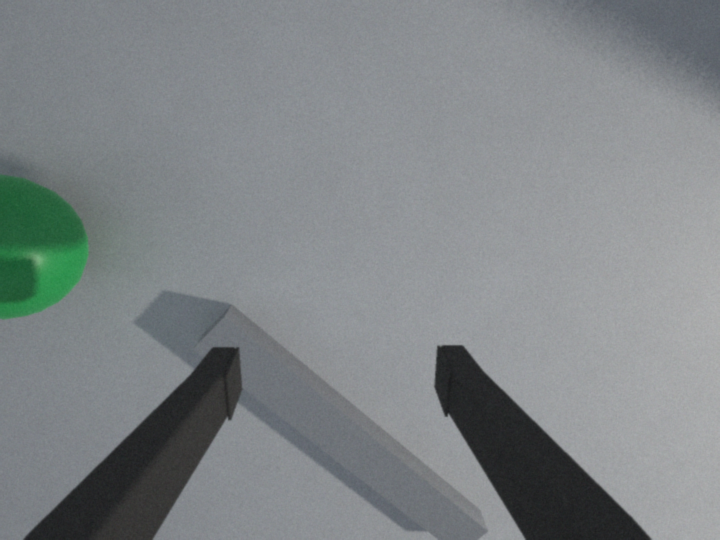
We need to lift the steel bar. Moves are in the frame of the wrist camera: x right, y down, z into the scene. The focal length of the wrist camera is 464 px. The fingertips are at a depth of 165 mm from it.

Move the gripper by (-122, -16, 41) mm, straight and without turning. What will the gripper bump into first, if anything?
The ball

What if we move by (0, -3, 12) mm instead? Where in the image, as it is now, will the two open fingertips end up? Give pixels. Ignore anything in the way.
(249, 354) and (430, 352)

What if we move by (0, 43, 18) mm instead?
(252, 469) and (428, 465)

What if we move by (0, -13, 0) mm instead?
(240, 330) and (435, 329)

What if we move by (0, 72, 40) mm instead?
(264, 514) and (420, 510)
